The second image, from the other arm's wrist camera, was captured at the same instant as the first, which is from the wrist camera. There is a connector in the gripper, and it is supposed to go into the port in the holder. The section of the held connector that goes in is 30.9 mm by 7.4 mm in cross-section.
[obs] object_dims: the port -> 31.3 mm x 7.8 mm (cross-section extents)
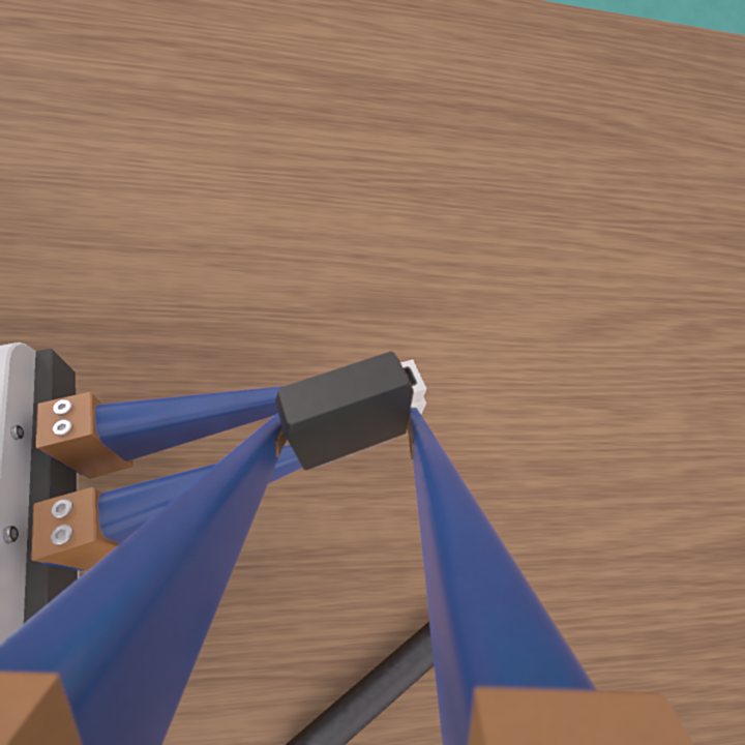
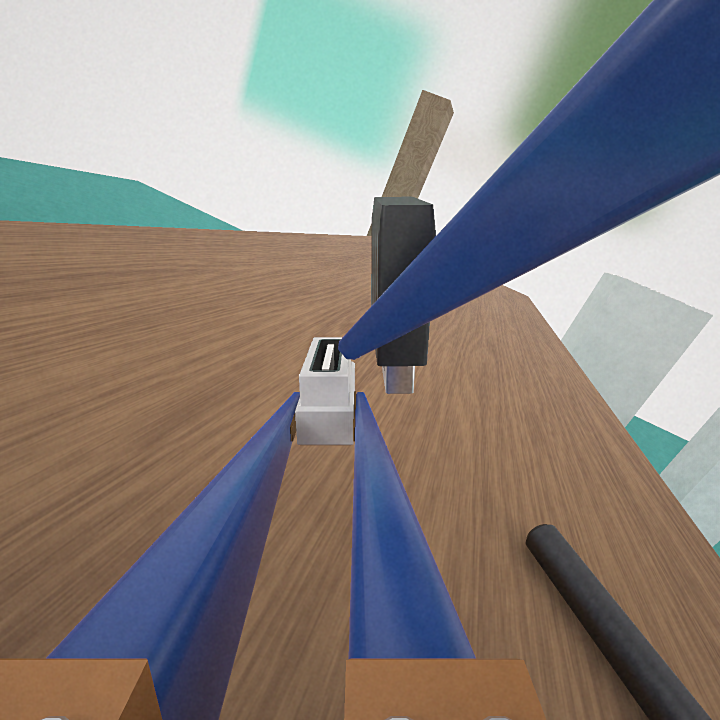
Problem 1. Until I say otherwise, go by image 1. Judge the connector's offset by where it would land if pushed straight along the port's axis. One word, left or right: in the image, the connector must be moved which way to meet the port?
right
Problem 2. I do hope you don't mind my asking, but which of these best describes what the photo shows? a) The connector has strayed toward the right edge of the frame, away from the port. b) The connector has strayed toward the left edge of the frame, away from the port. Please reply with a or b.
b
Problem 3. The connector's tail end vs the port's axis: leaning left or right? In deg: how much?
left, 5 degrees
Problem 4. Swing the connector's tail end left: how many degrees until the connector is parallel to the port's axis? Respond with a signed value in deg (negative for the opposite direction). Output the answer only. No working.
-5
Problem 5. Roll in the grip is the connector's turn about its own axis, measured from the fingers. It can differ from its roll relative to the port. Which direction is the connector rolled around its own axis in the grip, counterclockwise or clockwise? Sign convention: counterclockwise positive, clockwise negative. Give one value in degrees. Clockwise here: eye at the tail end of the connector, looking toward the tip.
+22
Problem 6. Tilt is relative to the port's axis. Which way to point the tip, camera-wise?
Toward the camera.
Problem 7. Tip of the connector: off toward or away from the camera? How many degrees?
Away, 2°
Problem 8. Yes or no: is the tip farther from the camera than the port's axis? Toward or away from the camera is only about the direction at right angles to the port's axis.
no
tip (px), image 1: (352, 444)
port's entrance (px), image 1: (376, 385)
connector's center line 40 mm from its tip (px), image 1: (345, 396)
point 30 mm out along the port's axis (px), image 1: (384, 342)
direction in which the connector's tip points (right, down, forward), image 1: [0.01, 0.49, 0.87]
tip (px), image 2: (394, 368)
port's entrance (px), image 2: (328, 353)
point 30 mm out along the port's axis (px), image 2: (325, 263)
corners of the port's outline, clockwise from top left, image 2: (321, 339), (341, 339), (337, 370), (311, 370)
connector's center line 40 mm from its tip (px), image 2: (398, 227)
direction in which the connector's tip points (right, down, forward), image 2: [0.01, 0.90, 0.43]
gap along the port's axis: 1.5 mm
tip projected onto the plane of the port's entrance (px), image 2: (394, 372)
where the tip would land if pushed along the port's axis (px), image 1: (352, 446)
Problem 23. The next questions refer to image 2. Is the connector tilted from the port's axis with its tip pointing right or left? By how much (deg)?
right, 1 degree
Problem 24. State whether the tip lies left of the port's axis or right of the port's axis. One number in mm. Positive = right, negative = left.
+21.0
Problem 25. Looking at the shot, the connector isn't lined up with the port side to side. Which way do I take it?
Left
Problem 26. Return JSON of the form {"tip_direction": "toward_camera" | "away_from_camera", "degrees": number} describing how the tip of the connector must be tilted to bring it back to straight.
{"tip_direction": "toward_camera", "degrees": 5}
